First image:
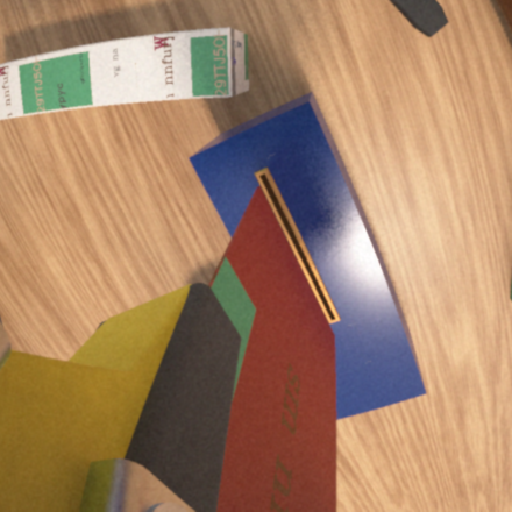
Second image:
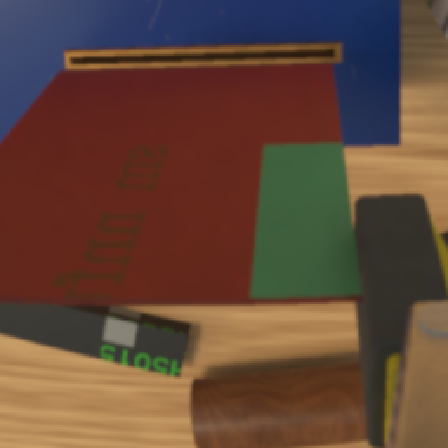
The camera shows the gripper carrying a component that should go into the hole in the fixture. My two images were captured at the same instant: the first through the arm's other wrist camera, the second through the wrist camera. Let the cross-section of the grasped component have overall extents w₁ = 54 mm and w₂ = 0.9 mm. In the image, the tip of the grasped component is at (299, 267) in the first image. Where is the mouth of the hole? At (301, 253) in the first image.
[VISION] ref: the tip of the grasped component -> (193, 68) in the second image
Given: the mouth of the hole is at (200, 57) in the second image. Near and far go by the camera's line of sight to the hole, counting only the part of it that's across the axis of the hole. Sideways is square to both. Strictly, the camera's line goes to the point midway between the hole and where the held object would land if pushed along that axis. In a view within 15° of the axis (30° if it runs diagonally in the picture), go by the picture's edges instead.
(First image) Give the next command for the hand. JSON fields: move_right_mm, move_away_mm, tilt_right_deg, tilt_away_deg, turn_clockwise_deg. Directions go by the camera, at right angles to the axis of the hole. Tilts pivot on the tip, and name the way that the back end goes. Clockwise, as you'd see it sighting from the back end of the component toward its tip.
{"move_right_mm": -0.1, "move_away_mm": -0.4, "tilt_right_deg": 0, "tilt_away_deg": 0, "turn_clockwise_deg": 0}
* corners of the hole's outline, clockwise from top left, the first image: (259, 177), (265, 174), (335, 318), (330, 319)
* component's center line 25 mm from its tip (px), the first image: (294, 318)
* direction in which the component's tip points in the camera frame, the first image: [0.09, -0.40, 0.91]
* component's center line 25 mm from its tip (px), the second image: (177, 112)
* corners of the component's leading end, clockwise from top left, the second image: (66, 70), (325, 62), (325, 67), (66, 74)
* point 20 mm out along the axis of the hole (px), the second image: (188, 87)
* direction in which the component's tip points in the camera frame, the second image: [0.01, -0.28, 0.96]
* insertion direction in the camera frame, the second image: [0.02, -0.28, 0.96]
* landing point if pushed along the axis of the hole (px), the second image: (198, 56)
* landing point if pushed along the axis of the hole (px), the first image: (301, 254)
